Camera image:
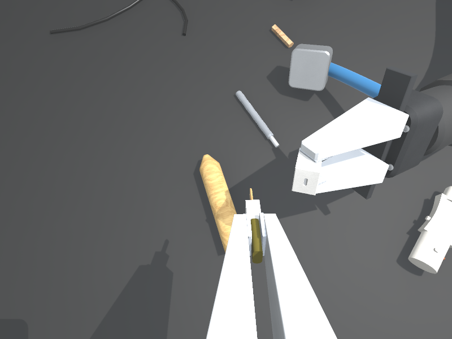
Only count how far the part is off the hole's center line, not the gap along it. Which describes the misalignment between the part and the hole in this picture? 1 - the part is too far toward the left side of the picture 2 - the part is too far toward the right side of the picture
1
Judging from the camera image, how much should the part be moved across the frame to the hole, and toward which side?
30.7 mm toward the right
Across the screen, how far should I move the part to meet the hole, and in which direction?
30.7 mm to the right
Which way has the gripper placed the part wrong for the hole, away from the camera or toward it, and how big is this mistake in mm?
Toward the camera, 3.0 mm.
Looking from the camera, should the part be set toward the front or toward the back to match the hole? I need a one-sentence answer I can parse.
It should be set toward the back.
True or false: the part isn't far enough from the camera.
True
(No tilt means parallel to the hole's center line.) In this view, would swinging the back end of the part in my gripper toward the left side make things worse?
No
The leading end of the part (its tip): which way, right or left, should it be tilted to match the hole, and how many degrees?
Right, 18°
